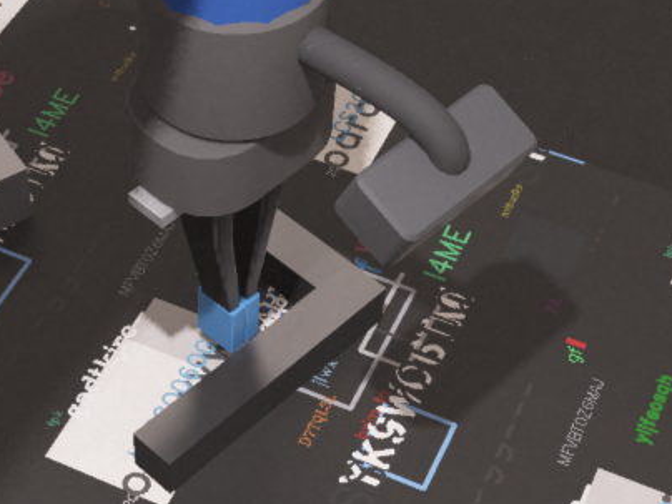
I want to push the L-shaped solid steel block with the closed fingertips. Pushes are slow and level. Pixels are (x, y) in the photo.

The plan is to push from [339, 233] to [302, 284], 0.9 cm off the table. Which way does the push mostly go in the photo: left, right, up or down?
down

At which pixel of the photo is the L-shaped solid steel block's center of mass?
[268, 332]

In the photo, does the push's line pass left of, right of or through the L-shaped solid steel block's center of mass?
Through it

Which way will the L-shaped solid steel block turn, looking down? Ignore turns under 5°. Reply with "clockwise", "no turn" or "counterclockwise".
no turn
